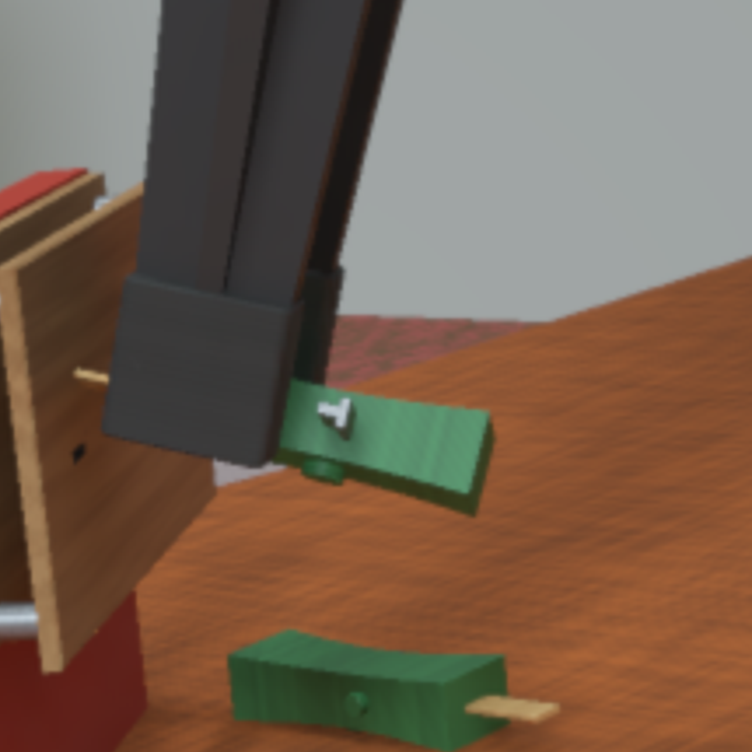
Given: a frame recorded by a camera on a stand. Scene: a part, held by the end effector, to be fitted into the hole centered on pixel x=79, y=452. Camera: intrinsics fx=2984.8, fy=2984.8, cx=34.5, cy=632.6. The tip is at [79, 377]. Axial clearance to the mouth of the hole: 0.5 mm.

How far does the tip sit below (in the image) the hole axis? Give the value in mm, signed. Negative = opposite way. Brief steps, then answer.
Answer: Tip at [79, 377], hole at [79, 452]
Gap along the axis ≈ 0.5 mm
Pushed straight in, it lands at [76, 377]
Its miss has a component of 74.7 px up in the image
Scale that way ≈ 7.43 px/mm
Offset = 74.7 / 7.43 = 10.1 mm
Answer: -10.1
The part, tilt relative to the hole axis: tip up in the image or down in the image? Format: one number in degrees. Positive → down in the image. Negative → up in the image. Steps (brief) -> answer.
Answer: Tip at [79, 377]
50 mm back along its center line: [441, 456]
If it were straight, that would be at [448, 353]
The difference has a component of 103.0 px down in the image
At about 7.67 px/mm, that's 103.0 / 7.67 = 13.4 mm
Its back end leans asin(13.4 / 50) = 16° that way, so its tip points up in the image
Answer: -16
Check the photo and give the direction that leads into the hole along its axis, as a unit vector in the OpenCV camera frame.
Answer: [-0.96, 0.04, 0.29]
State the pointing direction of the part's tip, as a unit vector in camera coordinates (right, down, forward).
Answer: [-0.95, -0.23, 0.23]
